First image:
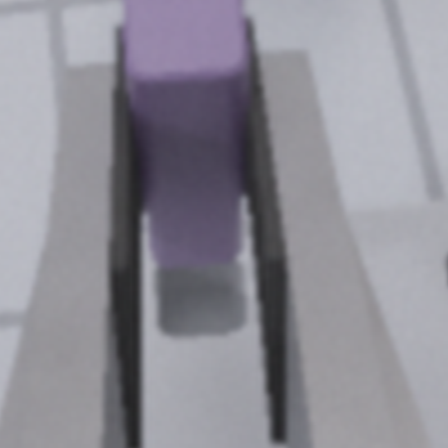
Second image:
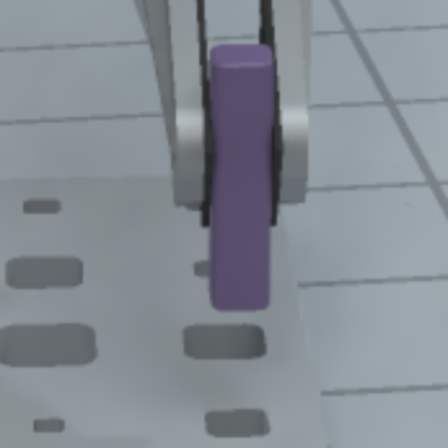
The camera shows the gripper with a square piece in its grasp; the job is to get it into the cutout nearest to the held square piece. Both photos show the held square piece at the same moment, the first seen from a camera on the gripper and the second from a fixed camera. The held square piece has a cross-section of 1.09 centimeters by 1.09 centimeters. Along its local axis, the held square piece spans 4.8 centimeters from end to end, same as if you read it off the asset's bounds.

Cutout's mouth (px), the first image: (200, 294)
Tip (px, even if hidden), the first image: (195, 225)
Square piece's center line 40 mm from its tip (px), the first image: (187, 66)
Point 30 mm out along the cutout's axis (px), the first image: (196, 209)
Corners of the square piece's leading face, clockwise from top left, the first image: (151, 190), (234, 184), (239, 260), (154, 266)
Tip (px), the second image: (239, 299)
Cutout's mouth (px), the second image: (236, 422)
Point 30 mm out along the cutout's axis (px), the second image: (238, 277)
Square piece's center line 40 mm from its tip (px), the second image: (241, 97)
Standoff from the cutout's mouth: 25 mm
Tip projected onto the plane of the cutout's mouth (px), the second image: (237, 422)
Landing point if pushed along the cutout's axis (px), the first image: (198, 295)
